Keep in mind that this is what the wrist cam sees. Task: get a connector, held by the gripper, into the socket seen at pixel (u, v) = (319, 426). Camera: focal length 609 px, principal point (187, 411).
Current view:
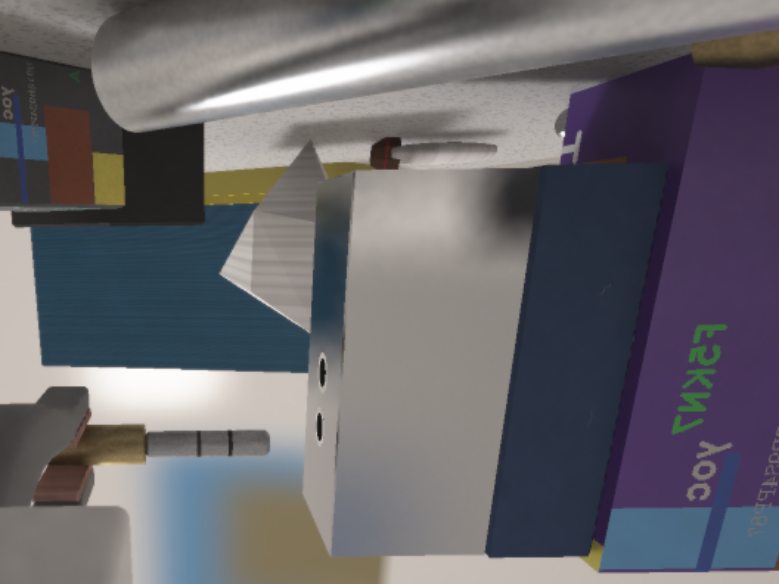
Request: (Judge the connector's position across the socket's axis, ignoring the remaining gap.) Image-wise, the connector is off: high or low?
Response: Low
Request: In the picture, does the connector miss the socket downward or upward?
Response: It misses downward in the picture.
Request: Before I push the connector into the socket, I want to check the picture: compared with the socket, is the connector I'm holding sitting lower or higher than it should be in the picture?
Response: lower
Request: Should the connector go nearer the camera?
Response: Yes
